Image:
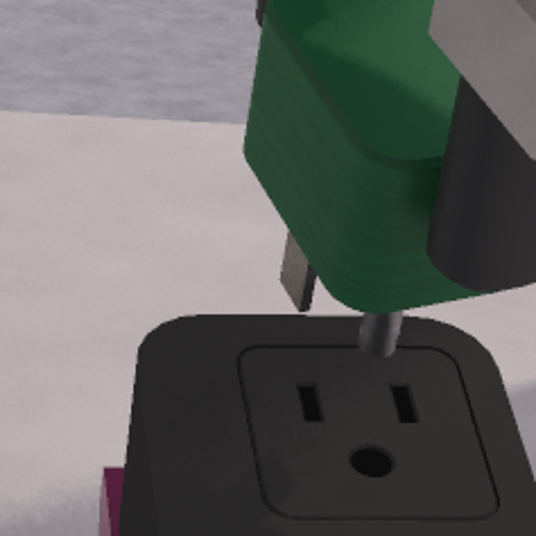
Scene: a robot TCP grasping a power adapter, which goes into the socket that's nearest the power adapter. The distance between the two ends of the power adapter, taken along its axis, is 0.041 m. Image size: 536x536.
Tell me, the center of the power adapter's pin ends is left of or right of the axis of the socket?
left

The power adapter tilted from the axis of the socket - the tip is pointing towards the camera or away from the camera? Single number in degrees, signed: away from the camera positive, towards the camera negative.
2

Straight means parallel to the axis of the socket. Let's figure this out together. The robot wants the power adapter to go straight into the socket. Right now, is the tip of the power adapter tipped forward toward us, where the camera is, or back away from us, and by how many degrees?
Back away from us, 2 degrees.

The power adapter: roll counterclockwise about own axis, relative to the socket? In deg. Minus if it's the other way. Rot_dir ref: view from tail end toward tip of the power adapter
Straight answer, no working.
15

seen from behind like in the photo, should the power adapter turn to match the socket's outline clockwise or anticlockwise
clockwise

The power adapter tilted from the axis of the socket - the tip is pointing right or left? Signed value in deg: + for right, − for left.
-1
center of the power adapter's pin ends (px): [356, 315]
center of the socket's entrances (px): [363, 428]
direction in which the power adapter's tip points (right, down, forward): [-0.05, 0.79, 0.62]
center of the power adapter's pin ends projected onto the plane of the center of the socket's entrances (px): [335, 429]
